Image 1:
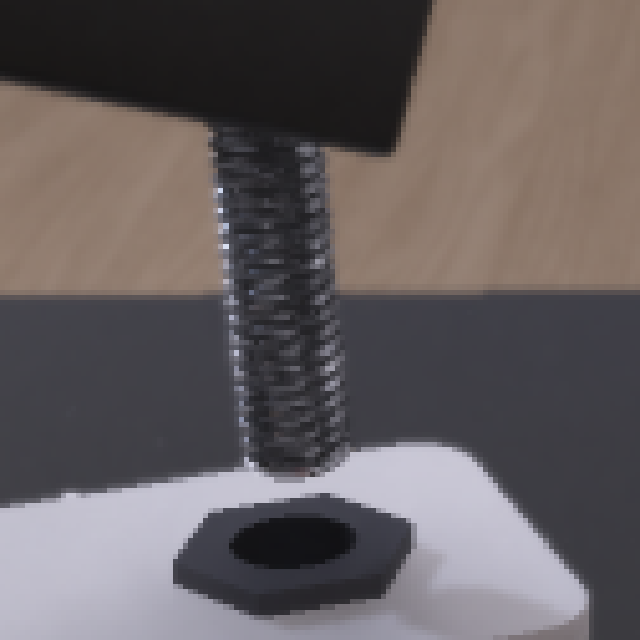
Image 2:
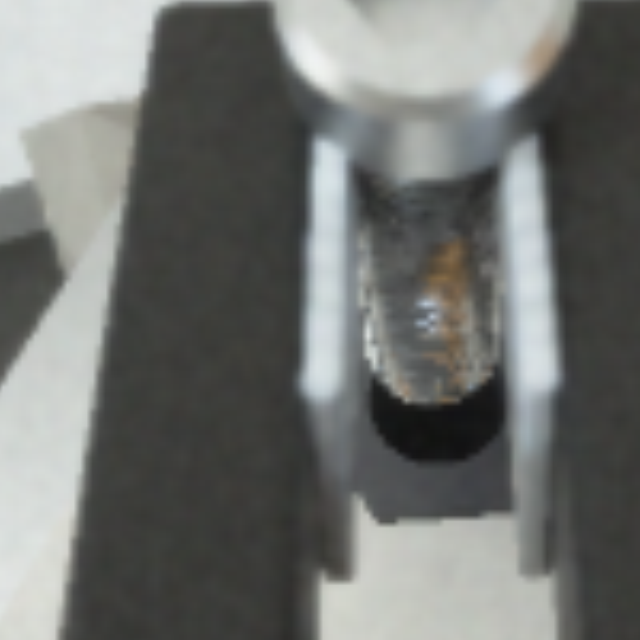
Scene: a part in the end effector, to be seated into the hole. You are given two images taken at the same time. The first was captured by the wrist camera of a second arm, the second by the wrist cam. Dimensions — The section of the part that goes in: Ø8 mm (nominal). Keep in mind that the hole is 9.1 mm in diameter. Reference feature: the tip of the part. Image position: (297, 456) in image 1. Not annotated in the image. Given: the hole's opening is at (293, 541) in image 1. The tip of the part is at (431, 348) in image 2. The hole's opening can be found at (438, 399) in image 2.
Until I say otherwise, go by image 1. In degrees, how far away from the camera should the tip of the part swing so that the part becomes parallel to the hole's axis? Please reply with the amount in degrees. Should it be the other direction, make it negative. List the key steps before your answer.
Tip at (297, 456)
20 mm back along its center line: (271, 190)
If it were straight, that would be at (276, 183)
The difference has a component of 5.8 px closer to the camera
At about 4.06 px/mm, that's 5.8 / 4.06 = 1.4 mm
Its upper end leans asin(1.4 / 20) = 4° that way, so its tip points farther from the camera
=> -4

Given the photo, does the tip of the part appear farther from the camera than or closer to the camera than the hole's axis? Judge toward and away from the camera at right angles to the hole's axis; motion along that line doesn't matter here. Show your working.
Image 1: tip at (297, 456), hole at (293, 541)
Image 2: tip at (431, 348), hole at (438, 399)
Let g be the gap along the axis, d the offset away from image 1's camera, and s the offset to the right in image 1
s ≈ 0.8 mm
In image 1 it looks 5.9 mm out along the axis: 0.91 g + 0.41 d = 5.9
In image 2 it looks 0.0 mm across the axis (right is positive): -0.7 d + 0.72 s = 0.0
Solving: g = 6.1 mm, d = 0.8 mm
=> farther

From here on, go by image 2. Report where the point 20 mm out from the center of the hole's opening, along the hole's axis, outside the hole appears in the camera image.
(420, 271)

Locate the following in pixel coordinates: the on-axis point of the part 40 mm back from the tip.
(425, 46)

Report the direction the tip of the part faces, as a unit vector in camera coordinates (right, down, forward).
[0.00, 0.53, 0.85]

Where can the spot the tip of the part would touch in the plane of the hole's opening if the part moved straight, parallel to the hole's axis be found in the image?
(436, 383)

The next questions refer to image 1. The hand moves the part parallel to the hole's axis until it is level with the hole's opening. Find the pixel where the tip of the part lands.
(303, 536)
